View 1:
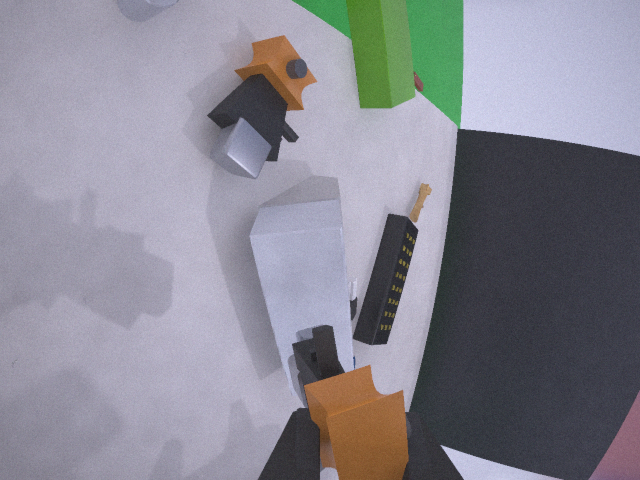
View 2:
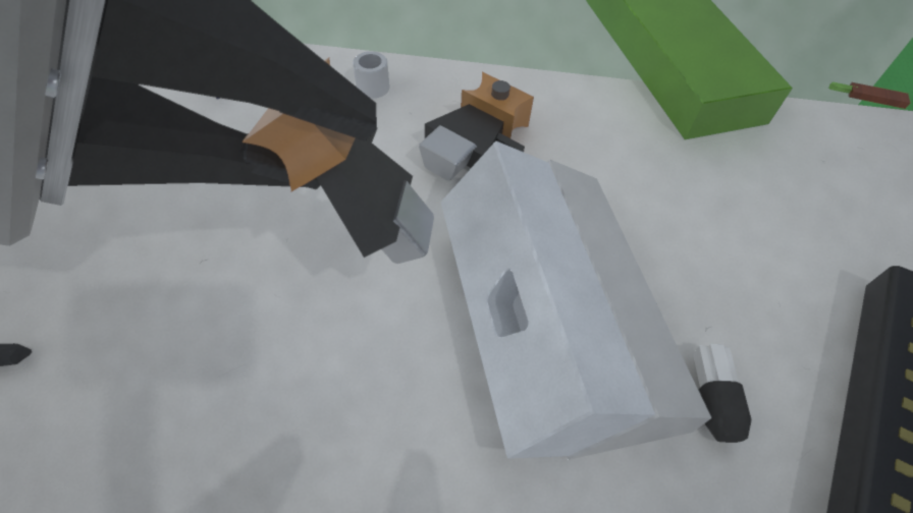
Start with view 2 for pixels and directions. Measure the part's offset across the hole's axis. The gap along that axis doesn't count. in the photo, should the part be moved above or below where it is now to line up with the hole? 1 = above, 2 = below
2
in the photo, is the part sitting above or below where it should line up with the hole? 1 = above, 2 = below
1
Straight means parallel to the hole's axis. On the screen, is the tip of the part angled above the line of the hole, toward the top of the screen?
No
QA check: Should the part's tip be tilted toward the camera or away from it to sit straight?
The tip should be tilted 2° toward the camera.
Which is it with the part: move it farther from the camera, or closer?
Move it closer to the camera, 11.5 mm.
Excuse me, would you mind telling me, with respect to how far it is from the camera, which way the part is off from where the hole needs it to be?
Too far from the camera
